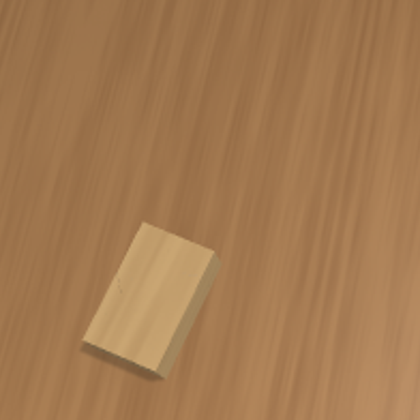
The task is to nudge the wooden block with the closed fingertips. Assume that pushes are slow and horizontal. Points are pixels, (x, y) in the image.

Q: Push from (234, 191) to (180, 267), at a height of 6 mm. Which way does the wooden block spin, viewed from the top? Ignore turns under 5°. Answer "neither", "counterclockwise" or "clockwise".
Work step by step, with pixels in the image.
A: In the image, it goes mostly down.
The center of mass is at (154, 300).
The push's line passes through the center of mass.
Pushing down, through the center of mass, slides it with almost no turn.
Answer: neither
